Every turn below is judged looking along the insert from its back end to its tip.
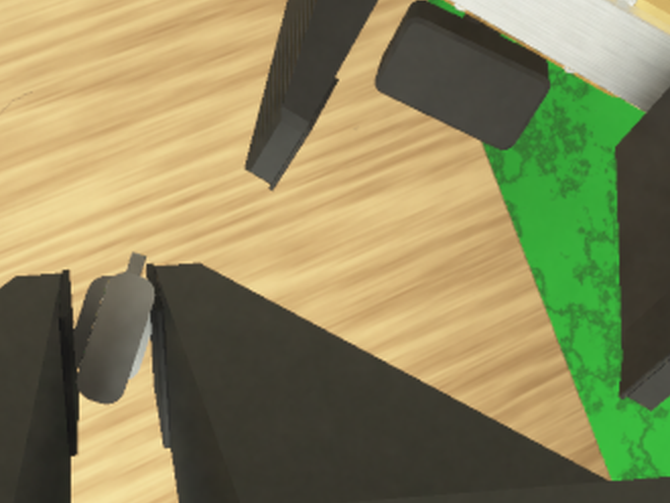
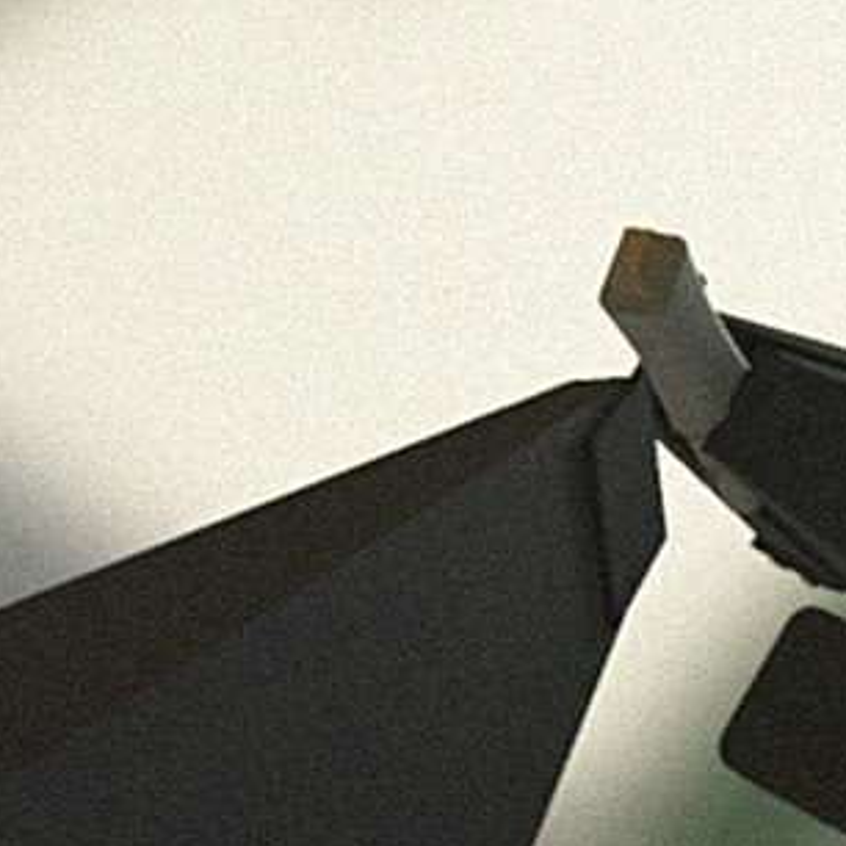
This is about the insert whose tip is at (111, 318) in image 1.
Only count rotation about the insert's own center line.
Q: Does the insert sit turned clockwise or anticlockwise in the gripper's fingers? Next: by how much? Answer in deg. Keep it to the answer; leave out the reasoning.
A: 22° clockwise
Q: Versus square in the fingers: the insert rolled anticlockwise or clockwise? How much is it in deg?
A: 22° clockwise
